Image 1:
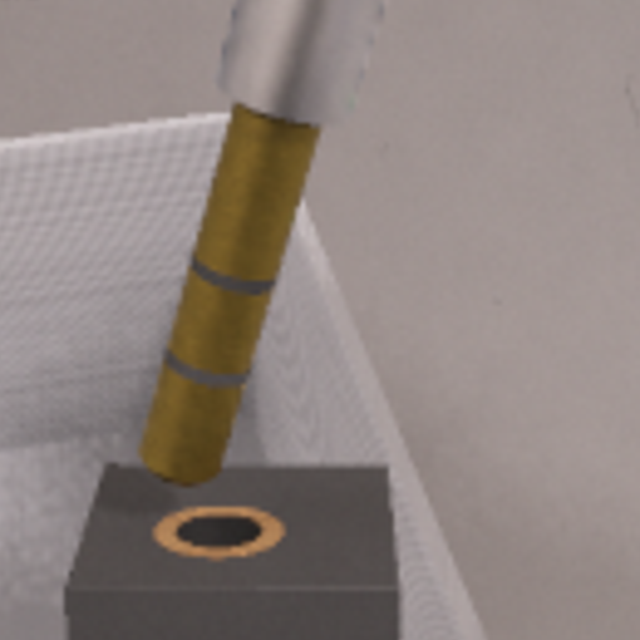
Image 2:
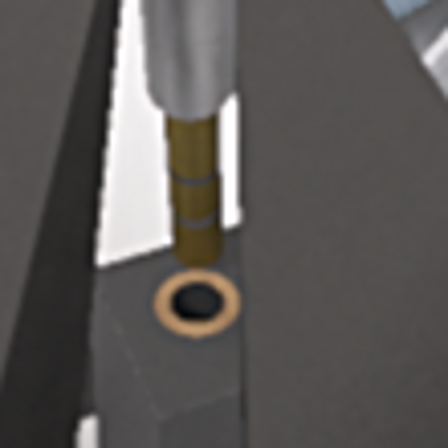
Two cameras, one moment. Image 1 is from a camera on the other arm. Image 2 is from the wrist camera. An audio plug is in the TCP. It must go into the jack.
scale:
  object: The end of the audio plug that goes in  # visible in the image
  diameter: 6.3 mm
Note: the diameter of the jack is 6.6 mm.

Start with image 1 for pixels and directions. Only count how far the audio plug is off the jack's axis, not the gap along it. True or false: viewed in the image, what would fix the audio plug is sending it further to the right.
True
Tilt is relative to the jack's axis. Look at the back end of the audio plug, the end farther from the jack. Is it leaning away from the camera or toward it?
Toward it
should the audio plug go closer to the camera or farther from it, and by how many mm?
closer to the camera, 1.7 mm
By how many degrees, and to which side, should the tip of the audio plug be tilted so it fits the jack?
15.2° to the right
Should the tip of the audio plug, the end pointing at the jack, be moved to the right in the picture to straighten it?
Yes
